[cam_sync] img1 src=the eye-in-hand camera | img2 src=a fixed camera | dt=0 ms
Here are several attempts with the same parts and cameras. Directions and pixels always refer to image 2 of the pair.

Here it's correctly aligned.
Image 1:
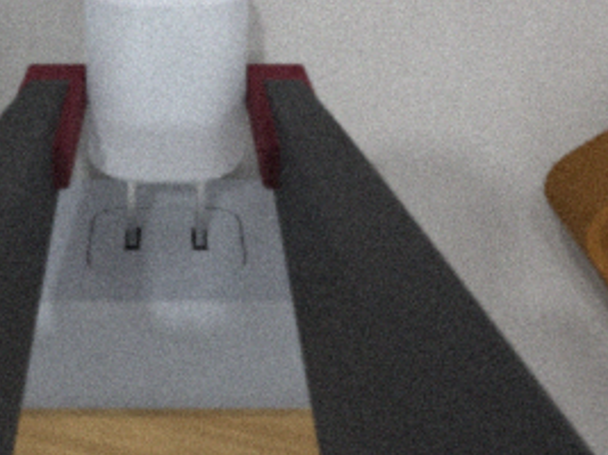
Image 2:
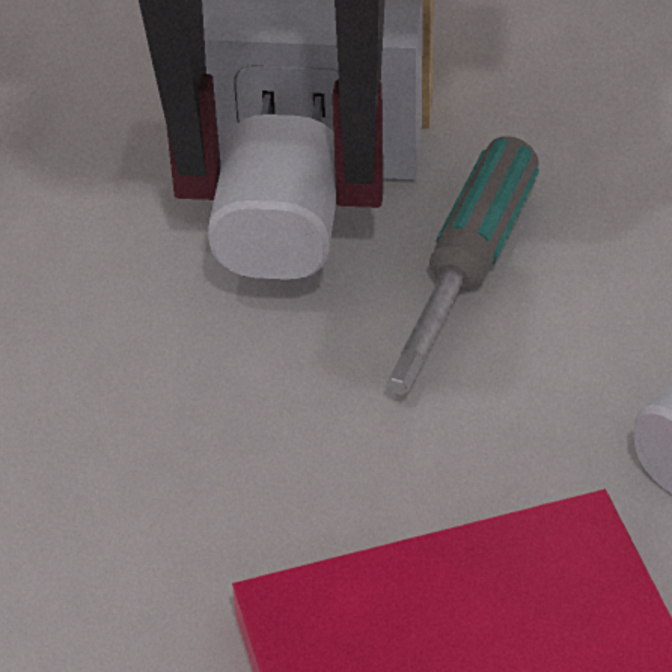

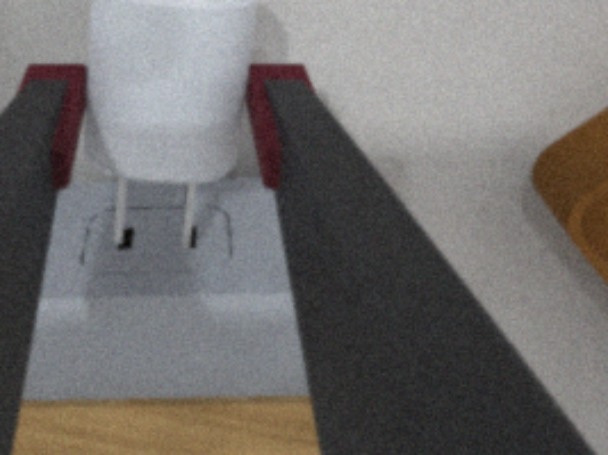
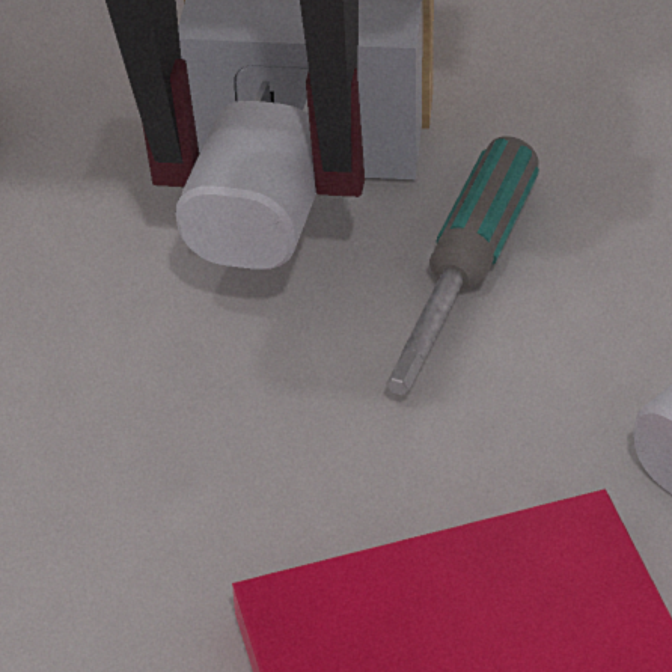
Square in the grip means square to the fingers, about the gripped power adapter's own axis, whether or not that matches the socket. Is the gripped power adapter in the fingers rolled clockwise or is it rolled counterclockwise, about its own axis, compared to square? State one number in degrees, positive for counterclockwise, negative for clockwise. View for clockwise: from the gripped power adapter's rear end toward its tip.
0

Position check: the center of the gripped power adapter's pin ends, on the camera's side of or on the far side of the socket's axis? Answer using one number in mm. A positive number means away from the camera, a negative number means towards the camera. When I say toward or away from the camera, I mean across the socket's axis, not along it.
-7.5

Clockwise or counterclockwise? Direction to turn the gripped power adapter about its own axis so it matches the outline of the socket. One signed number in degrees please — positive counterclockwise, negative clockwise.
-2

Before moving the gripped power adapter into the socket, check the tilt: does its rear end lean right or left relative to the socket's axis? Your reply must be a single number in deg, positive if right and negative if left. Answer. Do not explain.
-8

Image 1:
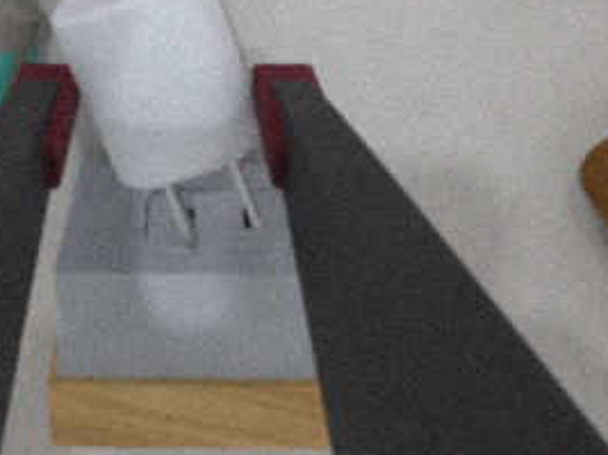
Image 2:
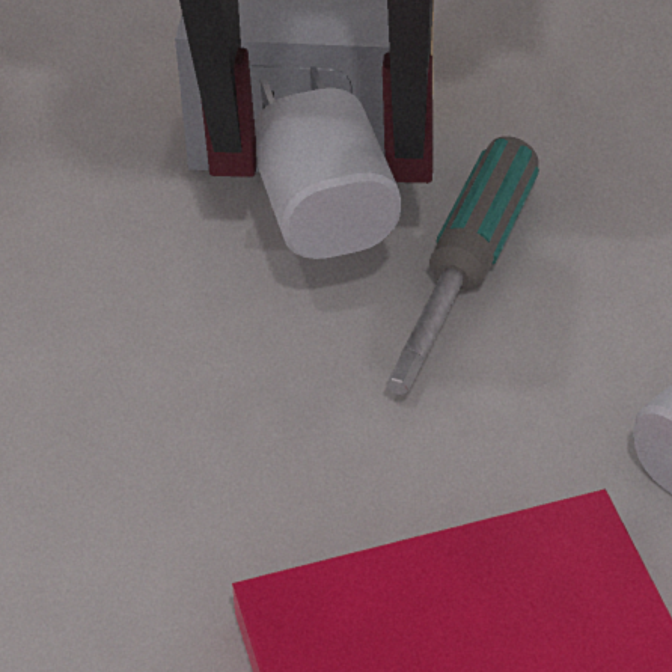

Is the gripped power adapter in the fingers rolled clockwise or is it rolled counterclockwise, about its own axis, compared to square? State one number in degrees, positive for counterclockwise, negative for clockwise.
0

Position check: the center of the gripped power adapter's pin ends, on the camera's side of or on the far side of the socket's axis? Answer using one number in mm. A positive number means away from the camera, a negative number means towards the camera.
-9.0

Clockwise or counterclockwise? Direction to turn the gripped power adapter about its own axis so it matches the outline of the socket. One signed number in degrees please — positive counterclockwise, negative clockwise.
-1

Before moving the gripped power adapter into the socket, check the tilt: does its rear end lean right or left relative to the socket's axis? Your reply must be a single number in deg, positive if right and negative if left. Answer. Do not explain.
21
